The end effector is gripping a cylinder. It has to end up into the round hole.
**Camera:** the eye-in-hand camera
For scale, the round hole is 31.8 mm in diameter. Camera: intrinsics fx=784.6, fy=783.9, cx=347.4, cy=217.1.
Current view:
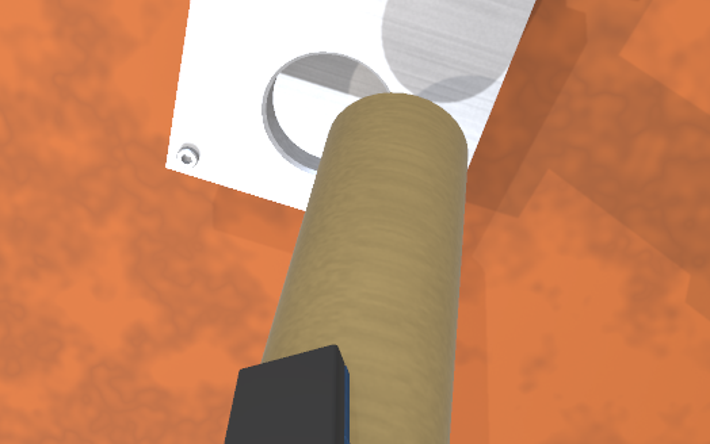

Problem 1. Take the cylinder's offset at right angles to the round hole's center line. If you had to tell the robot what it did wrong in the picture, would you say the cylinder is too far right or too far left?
I'd say it's too far right.
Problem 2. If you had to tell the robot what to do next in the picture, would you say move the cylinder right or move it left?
I'd say move it left.
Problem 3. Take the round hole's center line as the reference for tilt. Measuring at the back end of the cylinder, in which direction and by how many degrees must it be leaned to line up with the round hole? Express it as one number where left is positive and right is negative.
+3°
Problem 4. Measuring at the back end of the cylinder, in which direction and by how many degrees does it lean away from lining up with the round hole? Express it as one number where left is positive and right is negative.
-3°
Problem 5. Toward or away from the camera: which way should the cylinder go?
Away from the camera
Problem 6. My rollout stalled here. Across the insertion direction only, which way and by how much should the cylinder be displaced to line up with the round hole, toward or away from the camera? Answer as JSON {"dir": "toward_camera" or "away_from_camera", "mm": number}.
{"dir": "away_from_camera", "mm": 7.7}
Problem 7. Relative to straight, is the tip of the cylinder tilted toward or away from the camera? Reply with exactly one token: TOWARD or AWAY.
TOWARD
